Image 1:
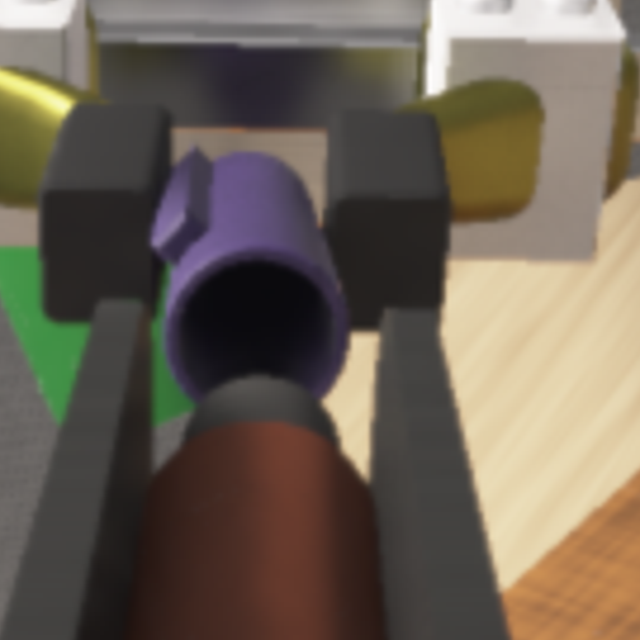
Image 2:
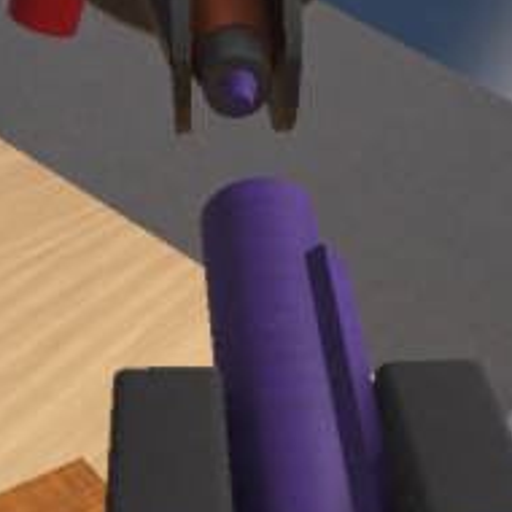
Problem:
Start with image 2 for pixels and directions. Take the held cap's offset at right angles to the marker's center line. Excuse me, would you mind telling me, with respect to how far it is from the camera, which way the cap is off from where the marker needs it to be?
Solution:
Too far from the camera

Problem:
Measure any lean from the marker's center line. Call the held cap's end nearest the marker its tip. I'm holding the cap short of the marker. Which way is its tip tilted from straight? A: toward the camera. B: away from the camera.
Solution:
A
